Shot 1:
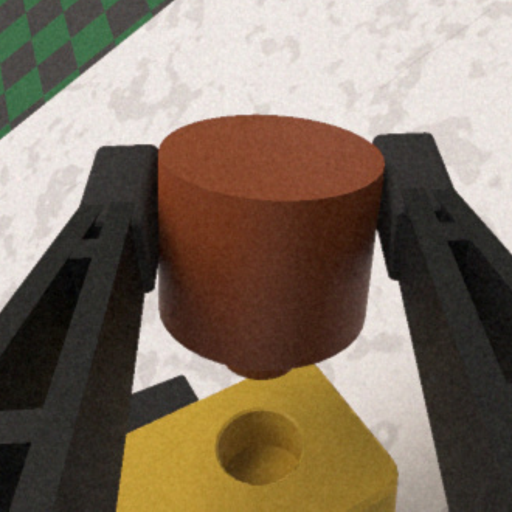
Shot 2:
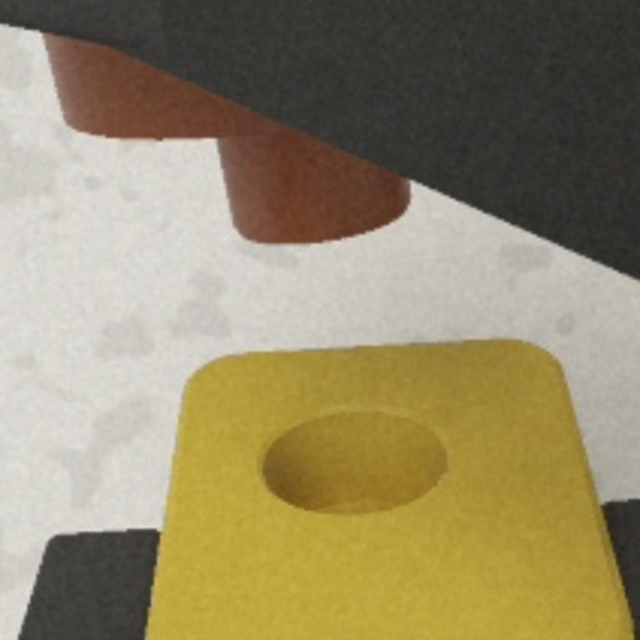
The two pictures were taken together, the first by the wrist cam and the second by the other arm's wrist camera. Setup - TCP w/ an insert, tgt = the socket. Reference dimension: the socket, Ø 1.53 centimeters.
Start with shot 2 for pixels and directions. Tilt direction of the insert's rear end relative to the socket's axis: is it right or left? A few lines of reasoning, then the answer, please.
Leading end at (323, 217)
10 mm back along its center line: (300, 80)
If it were straight, that would be at (312, 85)
The difference has a component of 12.1 px left
At about 14.25 px/mm, that's 12.1 / 14.25 = 0.8 mm
Its rear end leans asin(0.8 / 10) = 5° that way, so its leading end points right
Final answer: left

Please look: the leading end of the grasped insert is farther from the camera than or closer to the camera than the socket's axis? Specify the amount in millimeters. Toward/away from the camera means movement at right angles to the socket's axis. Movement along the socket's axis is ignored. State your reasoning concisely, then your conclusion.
Shot 2: leading end at (323, 217), socket at (354, 456)
Shot 1: leading end at (259, 354), socket at (260, 444)
Let g be the gap along the axis, d the offset away from shot 2's camera, and s the offset to the right in shot 2
s ≈ -1.0 mm
In shot 2 it looks 17.9 mm out along the axis: 0.82 g + 0.57 d = 17.9
In shot 1 it looks 0.8 mm across the axis (right is positive): 0.89 d + 0.45 s = 0.8
Solving: g = 20.9 mm, d = 1.4 mm
Final answer: 1.4 mm farther

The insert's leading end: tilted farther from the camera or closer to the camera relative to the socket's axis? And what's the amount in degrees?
9° closer

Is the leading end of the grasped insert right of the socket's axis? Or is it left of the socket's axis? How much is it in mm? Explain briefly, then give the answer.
Leading end at (323, 217), socket at (354, 456)
Gap along the axis ≈ 20.8 mm
Pushed straight in, it lands at (341, 447)
Its miss has a component of 12.0 px left
Scale that way ≈ 12.06 px/mm
Offset = 12.0 / 12.06 = 1.0 mm
Final answer: 1.0 mm left
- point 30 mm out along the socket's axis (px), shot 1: (252, 320)
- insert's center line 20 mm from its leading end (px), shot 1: (266, 249)
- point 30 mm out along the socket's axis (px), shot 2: (328, 102)
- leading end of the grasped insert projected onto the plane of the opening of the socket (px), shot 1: (264, 436)

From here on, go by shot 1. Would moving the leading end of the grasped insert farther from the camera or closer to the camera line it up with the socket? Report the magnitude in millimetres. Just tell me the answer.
1.5 mm closer
